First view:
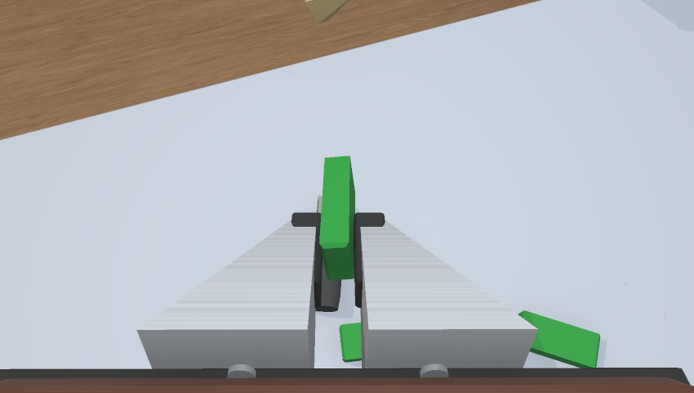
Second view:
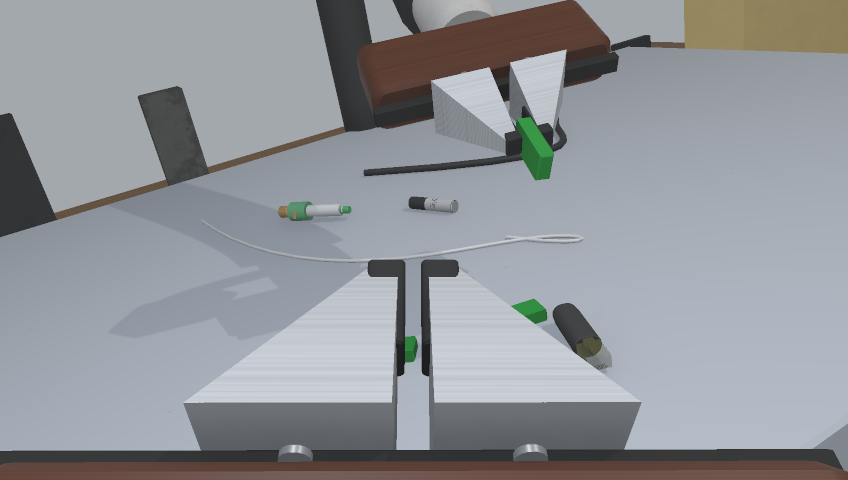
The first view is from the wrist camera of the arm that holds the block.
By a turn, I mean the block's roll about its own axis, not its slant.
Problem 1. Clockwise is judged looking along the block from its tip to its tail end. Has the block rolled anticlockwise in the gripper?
no
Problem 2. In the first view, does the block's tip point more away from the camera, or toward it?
away
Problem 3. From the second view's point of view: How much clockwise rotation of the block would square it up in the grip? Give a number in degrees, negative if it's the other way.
-7
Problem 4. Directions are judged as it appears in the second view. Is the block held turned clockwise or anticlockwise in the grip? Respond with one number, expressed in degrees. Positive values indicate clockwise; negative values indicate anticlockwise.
7
